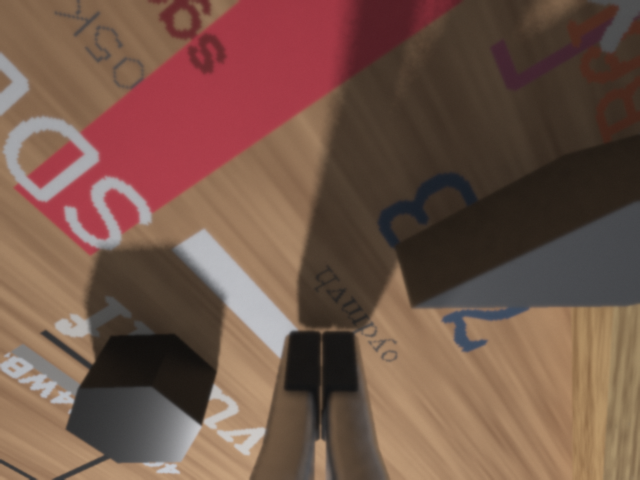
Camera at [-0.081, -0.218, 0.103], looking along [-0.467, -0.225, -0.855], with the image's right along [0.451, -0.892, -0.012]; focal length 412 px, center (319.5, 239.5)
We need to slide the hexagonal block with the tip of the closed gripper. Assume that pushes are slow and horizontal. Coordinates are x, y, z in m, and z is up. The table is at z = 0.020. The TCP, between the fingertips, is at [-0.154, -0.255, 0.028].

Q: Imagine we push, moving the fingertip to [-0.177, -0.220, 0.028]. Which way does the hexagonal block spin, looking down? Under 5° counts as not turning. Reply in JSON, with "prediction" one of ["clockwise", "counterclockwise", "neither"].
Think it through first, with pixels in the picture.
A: The push goes from [321, 357] to [165, 370].
In the picture, it goes mostly left.
The center of mass is at [145, 398].
The push's line passes above the center of mass.
Pushing left, above the center of mass, turns it counterclockwise.
Answer: {"prediction": "counterclockwise"}
